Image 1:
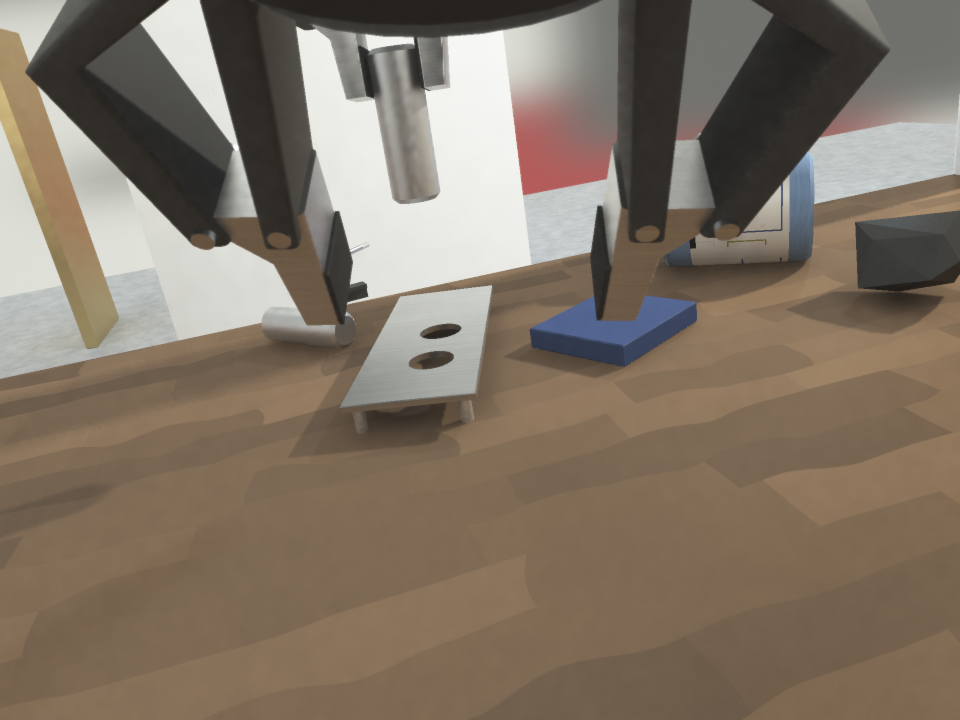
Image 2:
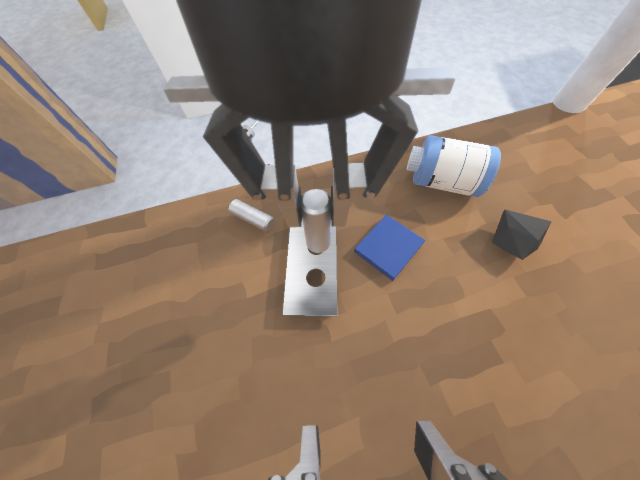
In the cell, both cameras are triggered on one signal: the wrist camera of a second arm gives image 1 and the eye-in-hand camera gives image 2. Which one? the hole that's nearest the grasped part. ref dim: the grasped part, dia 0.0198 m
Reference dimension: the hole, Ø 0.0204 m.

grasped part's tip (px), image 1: [417, 199]
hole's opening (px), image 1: [431, 359]
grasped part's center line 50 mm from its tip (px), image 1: [395, 68]
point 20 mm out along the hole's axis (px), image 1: [423, 316]
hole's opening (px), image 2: [315, 277]
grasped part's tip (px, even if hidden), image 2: [318, 243]
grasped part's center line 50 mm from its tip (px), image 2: [316, 206]
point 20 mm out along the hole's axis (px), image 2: [314, 270]
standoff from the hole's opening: 68.0 mm
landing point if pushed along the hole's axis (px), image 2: [320, 272]
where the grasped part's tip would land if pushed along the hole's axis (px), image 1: [444, 353]
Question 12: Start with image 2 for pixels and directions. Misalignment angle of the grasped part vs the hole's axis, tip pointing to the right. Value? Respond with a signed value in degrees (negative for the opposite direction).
-1
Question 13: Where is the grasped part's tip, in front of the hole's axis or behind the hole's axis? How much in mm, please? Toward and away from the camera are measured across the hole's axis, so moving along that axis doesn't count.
behind, 4.8 mm
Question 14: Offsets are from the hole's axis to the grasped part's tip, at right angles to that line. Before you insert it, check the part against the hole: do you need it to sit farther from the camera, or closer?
Closer
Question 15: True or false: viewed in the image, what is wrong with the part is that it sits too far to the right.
True
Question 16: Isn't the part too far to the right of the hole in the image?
Yes
